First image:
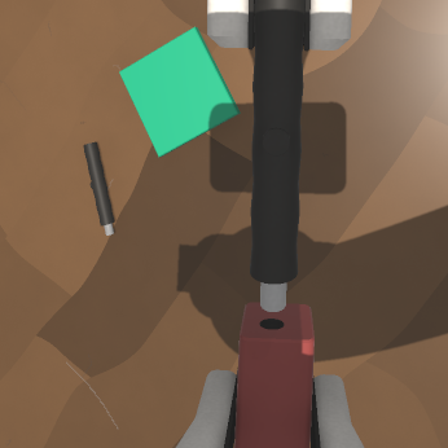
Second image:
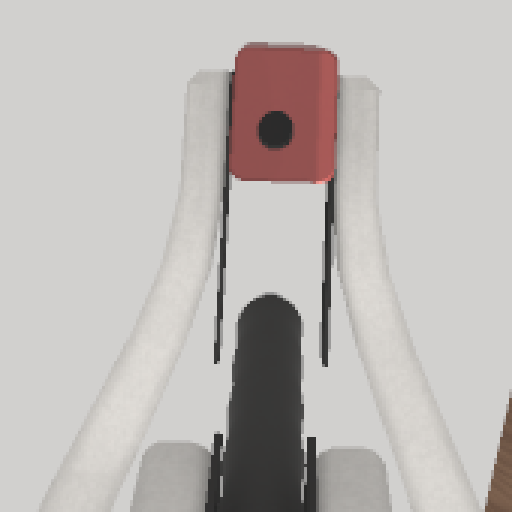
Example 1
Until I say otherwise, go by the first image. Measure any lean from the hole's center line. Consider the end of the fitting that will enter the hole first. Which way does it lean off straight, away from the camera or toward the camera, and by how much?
Away from the camera, 10°
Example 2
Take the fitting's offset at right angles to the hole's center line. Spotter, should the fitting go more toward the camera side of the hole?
No
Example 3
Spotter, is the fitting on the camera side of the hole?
Yes
